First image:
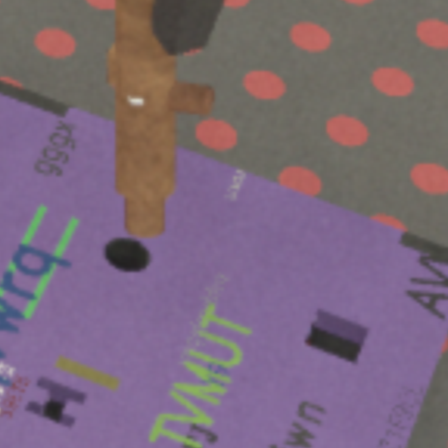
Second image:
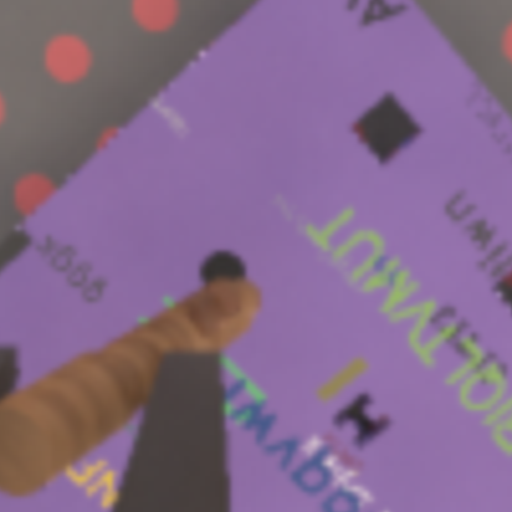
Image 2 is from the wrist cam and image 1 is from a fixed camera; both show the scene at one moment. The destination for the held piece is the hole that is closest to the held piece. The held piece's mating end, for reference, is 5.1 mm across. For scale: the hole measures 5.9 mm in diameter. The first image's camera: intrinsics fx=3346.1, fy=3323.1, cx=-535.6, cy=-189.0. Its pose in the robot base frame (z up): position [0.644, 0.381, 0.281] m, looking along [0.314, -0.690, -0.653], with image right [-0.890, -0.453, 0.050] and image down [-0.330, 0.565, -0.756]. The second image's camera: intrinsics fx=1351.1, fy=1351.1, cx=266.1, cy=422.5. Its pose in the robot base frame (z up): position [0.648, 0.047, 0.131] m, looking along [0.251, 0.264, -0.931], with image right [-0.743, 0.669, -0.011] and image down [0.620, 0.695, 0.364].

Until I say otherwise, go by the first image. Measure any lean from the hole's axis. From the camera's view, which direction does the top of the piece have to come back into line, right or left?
Right
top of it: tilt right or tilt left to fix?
right
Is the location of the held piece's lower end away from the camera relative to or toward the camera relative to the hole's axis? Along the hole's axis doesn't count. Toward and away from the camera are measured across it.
toward
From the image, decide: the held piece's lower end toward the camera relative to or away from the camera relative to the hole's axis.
toward
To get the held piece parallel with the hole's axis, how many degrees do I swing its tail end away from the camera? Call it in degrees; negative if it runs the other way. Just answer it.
-16
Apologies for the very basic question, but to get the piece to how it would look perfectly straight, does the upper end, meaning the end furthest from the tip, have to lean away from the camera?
No
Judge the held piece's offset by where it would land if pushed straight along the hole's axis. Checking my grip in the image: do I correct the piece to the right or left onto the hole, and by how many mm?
Left, 1 mm
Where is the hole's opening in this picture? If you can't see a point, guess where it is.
[127, 254]
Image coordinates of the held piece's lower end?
[144, 228]
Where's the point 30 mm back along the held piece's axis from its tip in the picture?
[145, 16]
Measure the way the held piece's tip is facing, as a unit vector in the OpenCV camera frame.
[0.07, 0.93, 0.36]
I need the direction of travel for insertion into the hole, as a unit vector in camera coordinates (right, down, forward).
[-0.05, 0.76, 0.65]
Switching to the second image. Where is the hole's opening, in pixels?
[223, 273]
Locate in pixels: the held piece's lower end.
[244, 297]
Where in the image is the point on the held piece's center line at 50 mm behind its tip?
[41, 431]
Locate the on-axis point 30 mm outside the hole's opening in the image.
[212, 344]
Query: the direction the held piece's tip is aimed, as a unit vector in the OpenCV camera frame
[0.36, -0.33, 0.87]
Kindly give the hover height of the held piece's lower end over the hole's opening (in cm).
0.8 cm
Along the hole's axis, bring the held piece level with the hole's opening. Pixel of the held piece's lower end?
[245, 279]
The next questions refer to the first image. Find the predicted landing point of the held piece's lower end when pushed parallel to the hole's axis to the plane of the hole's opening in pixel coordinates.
[132, 272]
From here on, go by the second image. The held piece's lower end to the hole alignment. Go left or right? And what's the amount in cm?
left, 0.3 cm
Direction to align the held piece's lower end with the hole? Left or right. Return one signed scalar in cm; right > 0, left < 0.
-0.3
